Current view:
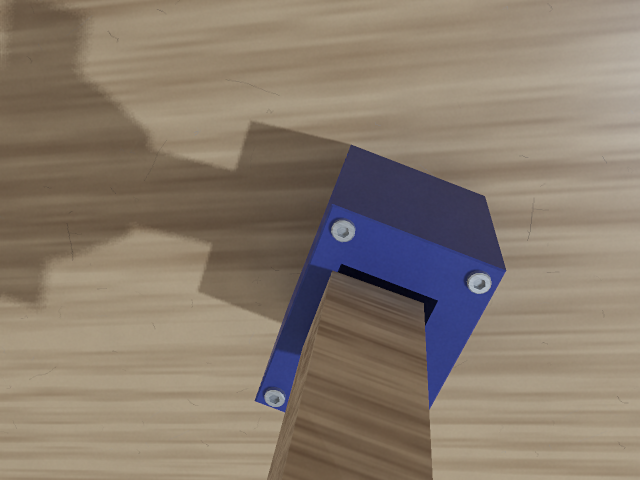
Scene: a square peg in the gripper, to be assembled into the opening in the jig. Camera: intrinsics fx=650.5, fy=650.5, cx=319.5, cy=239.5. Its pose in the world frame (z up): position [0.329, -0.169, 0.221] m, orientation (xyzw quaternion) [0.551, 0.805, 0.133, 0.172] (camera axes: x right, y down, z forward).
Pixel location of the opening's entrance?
[370, 323]
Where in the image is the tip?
[361, 325]
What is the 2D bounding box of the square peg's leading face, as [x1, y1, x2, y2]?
[302, 270, 423, 378]
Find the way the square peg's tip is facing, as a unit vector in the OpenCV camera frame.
[0.12, -0.39, 0.91]
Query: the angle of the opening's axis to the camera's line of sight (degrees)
31
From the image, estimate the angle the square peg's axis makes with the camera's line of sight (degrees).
30
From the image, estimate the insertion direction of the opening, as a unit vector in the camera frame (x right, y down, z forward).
[0.13, -0.40, 0.91]
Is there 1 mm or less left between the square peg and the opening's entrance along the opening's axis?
Yes
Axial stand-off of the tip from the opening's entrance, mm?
0 mm
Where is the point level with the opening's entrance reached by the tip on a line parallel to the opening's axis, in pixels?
[361, 325]
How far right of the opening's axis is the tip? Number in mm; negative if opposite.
-2
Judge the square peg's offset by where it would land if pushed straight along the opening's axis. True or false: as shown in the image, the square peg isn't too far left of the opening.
False
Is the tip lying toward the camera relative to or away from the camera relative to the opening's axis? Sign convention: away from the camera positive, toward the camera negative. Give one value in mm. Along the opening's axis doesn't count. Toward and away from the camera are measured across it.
1
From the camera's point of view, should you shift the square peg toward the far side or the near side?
The near side
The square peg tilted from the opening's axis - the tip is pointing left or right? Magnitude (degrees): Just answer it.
0 deg
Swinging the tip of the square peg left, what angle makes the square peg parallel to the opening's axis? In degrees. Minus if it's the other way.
0
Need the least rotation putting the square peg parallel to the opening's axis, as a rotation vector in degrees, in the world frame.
[0, 1, 0]
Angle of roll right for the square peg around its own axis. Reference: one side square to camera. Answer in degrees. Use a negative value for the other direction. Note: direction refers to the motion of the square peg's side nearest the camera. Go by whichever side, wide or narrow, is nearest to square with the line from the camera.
14
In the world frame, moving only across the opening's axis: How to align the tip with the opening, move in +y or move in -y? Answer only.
+y
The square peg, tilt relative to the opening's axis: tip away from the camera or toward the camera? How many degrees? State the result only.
1 deg away
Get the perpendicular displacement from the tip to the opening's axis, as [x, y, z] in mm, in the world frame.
[-1.7, 2.1, 0.0]
